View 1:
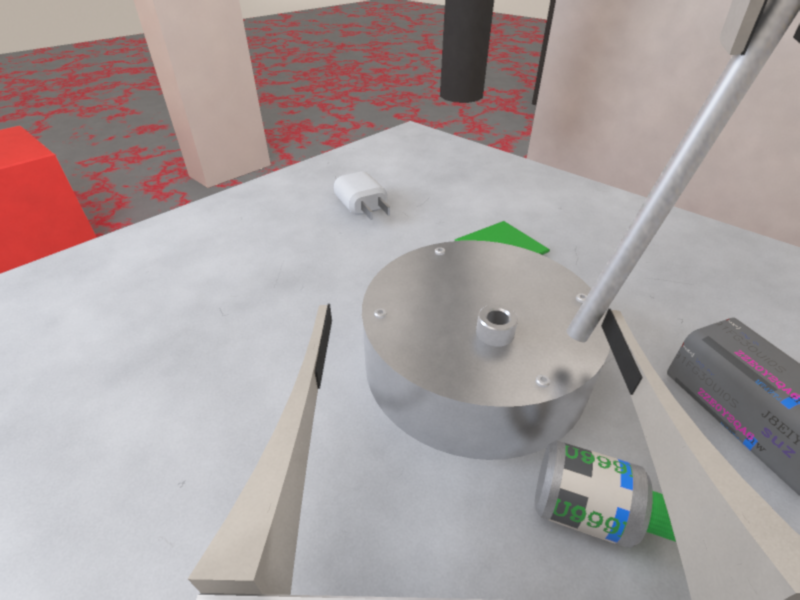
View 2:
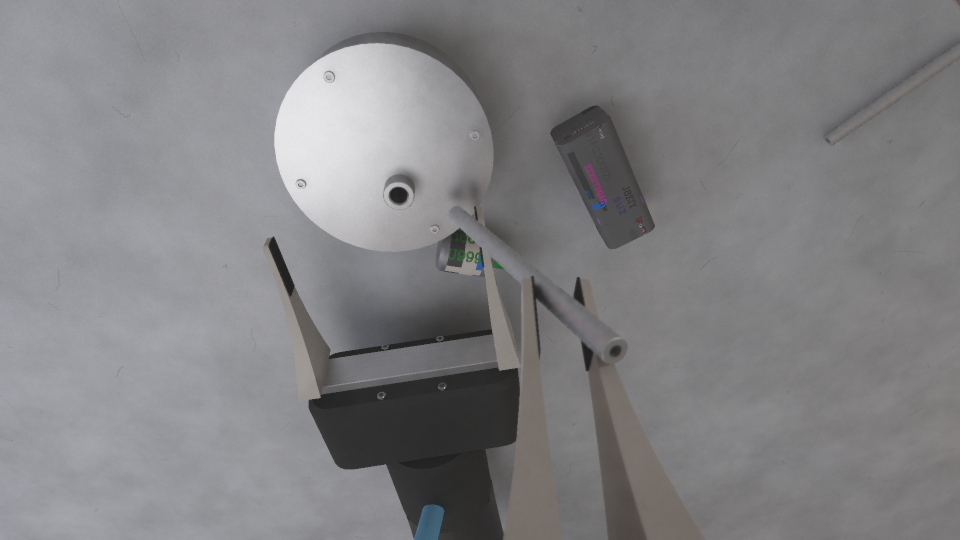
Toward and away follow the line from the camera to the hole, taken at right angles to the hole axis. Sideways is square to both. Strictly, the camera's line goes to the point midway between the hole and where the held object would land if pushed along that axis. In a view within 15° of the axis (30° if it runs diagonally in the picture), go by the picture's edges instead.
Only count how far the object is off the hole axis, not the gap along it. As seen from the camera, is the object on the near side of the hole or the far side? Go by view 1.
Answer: near

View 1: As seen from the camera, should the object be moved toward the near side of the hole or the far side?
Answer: far

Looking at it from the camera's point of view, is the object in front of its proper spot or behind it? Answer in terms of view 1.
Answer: front

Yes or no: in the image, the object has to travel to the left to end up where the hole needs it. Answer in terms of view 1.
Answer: Yes

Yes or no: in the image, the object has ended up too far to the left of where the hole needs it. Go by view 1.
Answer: No

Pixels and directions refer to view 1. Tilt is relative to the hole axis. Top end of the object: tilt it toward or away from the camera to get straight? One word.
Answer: toward

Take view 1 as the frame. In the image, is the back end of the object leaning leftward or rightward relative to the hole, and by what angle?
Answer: Rightward, 12°

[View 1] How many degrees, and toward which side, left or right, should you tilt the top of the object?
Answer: 12 degrees, left

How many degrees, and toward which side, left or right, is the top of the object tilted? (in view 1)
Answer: 12 degrees, right
